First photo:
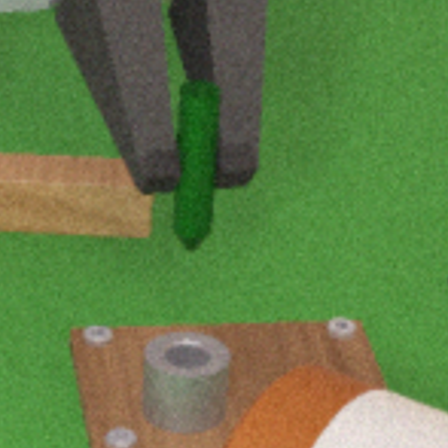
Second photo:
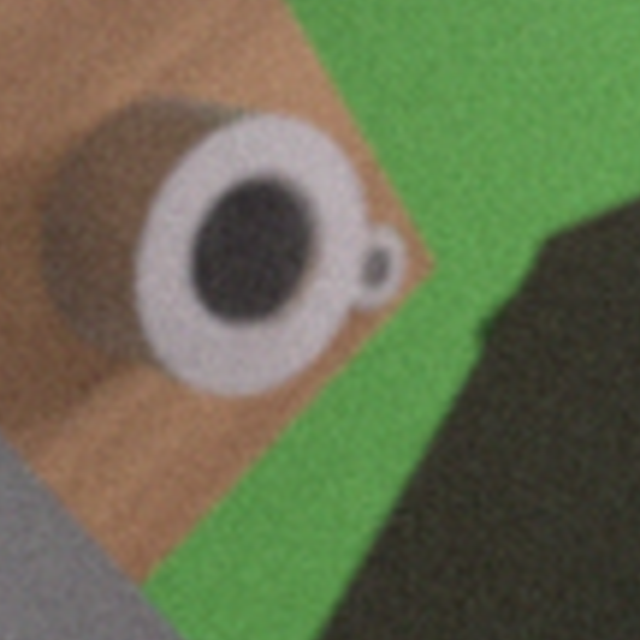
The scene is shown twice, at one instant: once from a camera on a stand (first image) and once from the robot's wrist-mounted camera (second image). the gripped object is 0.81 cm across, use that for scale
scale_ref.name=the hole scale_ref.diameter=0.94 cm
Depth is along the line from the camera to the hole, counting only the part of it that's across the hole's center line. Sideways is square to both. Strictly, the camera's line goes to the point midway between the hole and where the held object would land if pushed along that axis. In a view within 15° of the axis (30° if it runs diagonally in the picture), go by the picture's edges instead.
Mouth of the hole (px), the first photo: (187, 354)
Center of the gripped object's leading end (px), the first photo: (190, 249)
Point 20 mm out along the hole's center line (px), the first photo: (192, 268)
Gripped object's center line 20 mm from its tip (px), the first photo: (196, 161)
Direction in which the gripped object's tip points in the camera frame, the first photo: [-0.05, 0.91, 0.40]
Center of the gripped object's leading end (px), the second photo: (486, 332)
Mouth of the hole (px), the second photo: (257, 254)
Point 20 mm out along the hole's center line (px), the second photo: (439, 309)
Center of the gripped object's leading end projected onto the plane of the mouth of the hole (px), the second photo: (258, 262)
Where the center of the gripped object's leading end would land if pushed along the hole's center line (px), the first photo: (184, 353)
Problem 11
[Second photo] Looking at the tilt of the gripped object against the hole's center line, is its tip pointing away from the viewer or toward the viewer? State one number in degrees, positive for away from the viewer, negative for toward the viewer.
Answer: 0
